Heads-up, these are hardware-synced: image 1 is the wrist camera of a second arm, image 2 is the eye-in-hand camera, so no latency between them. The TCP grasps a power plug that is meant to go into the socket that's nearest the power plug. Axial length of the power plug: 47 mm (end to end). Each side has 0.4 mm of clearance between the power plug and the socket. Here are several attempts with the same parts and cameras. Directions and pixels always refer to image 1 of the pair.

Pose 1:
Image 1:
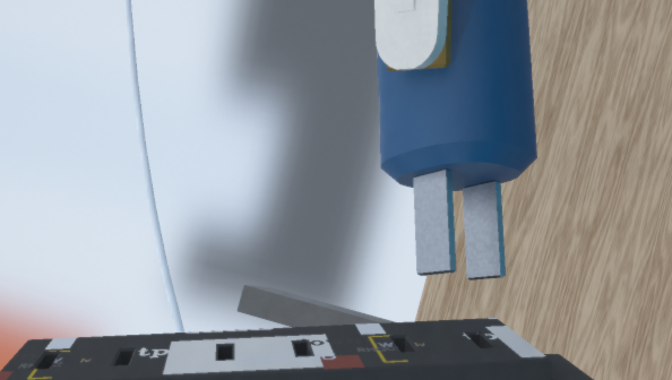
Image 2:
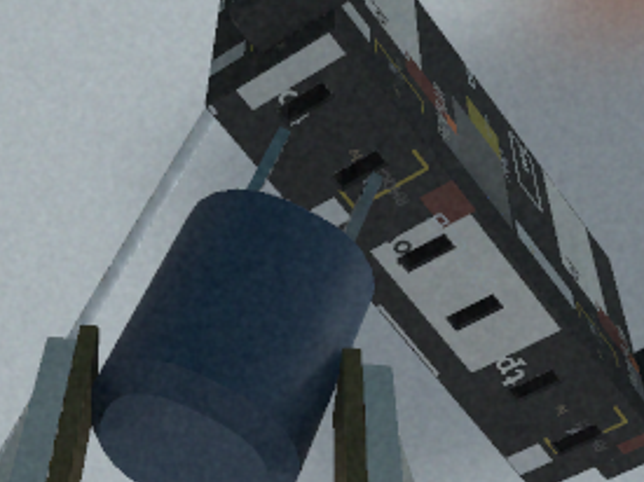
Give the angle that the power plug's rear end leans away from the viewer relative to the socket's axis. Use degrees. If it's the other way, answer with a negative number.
20
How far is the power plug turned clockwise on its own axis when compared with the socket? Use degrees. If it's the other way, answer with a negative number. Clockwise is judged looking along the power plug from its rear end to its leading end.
-35
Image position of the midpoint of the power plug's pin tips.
(462, 276)

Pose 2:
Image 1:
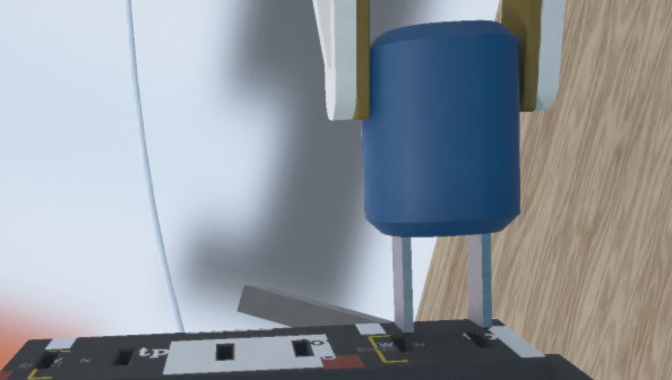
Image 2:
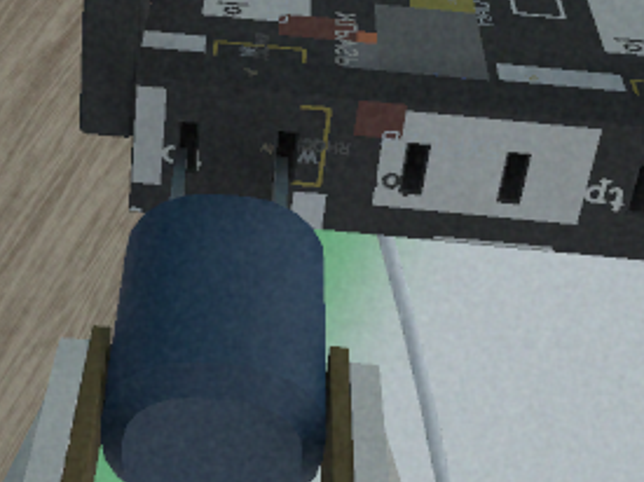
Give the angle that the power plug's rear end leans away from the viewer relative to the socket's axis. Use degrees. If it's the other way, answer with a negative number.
4
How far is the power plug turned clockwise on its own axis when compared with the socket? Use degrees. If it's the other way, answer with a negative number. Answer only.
-1
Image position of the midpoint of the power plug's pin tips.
(442, 327)

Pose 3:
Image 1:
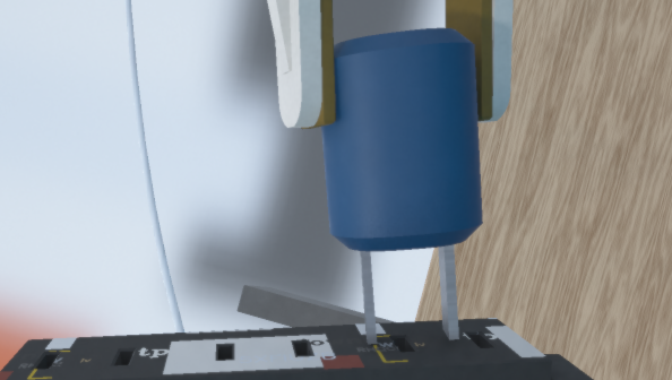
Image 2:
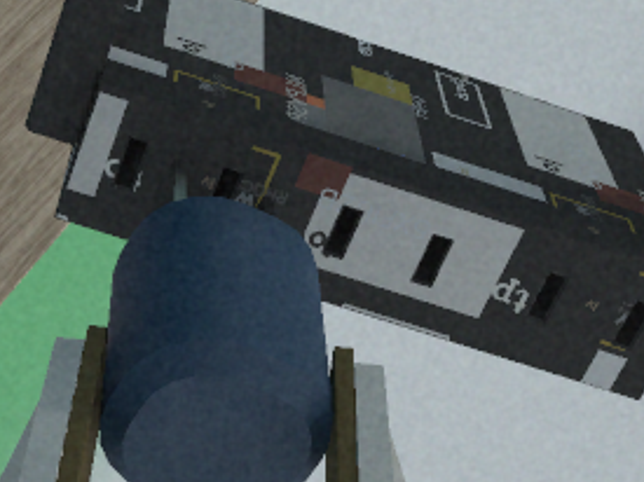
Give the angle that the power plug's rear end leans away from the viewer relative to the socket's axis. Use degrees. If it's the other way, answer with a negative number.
2
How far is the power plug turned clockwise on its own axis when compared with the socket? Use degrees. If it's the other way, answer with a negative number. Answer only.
9
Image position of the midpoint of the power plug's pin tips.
(410, 338)

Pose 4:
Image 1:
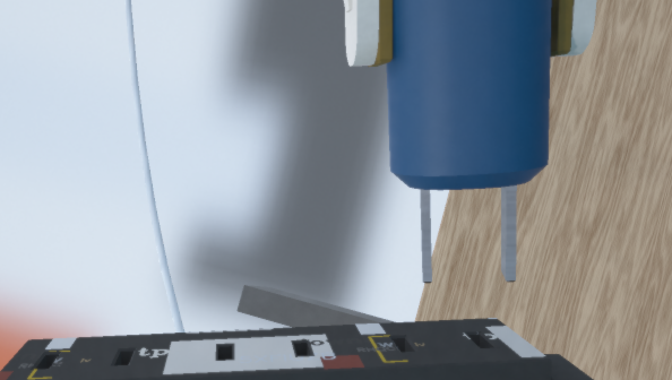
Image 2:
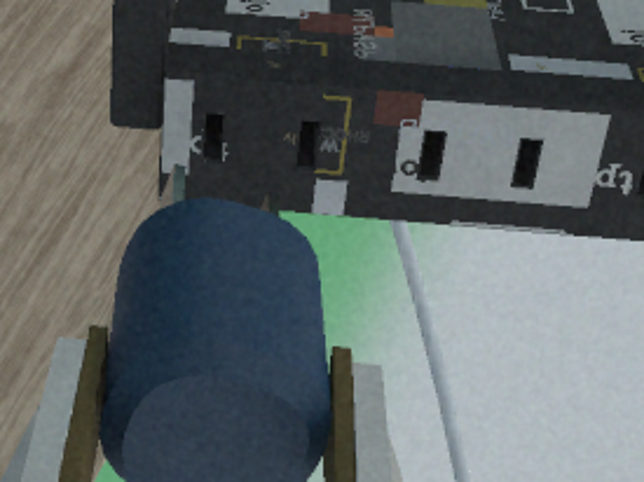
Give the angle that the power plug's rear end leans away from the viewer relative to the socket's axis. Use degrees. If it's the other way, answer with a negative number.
-2
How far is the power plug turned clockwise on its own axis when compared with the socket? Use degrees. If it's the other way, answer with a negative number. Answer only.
15
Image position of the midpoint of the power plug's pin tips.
(467, 277)

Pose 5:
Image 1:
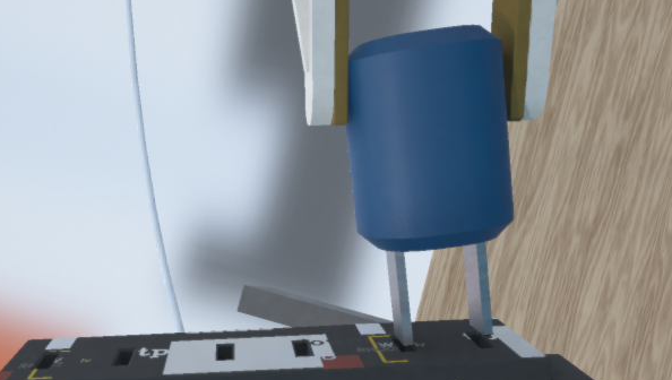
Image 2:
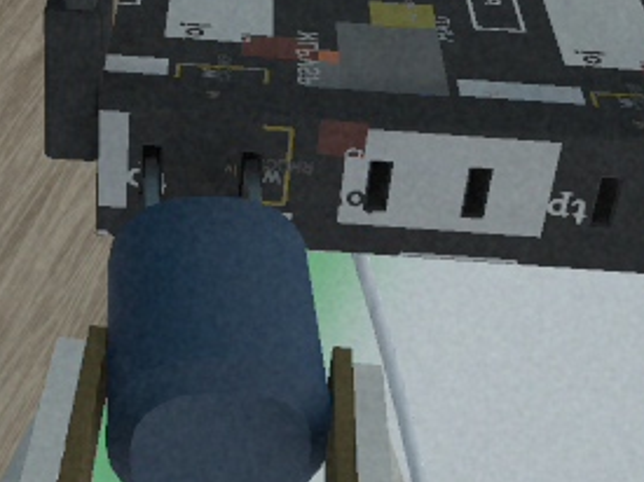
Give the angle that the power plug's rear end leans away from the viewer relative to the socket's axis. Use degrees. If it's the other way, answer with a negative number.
1
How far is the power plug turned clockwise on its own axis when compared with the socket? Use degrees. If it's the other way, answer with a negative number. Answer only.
0
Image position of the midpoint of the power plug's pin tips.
(442, 336)

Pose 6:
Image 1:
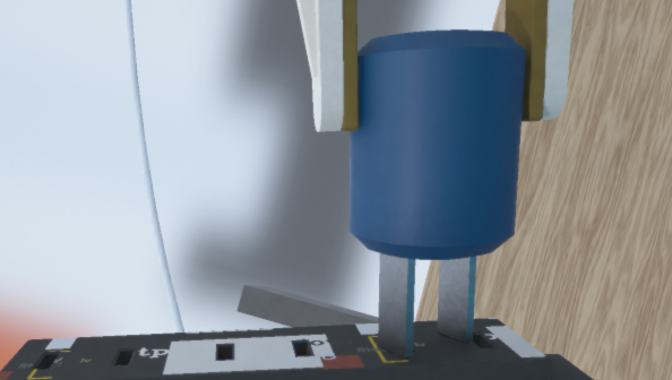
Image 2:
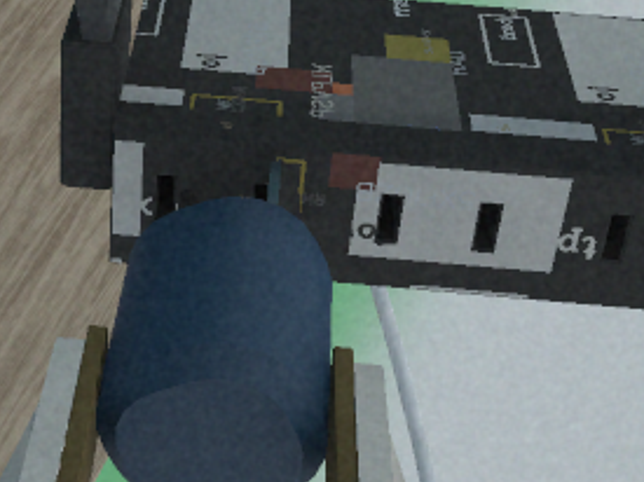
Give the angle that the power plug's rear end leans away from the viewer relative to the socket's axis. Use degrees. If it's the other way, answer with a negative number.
0
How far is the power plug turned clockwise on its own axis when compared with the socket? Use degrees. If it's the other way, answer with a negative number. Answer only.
-28
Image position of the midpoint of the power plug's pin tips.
(425, 345)
